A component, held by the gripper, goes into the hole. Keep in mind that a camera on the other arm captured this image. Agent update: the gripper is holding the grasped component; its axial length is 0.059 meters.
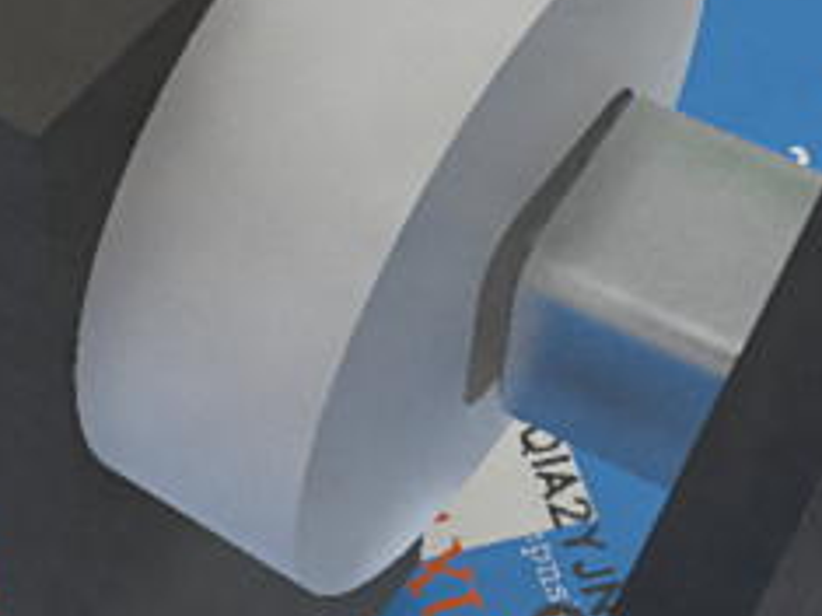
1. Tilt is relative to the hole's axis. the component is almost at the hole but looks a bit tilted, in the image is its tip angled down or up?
its tip is angled down.
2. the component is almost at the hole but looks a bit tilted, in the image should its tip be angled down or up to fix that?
its tip should be angled up.
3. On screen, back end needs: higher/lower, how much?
Lower, 4°
